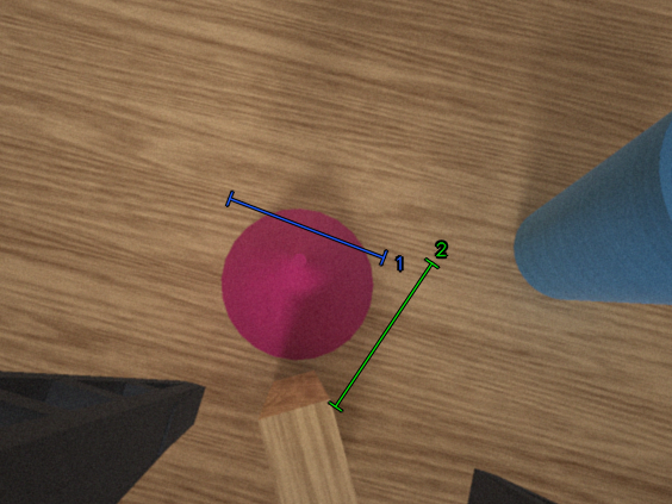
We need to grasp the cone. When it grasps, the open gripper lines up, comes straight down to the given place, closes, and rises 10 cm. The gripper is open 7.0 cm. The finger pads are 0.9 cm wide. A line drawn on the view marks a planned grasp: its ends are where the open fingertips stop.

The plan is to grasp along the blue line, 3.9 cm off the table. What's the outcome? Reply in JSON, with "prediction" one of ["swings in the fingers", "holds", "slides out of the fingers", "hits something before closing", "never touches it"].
{"prediction": "slides out of the fingers"}
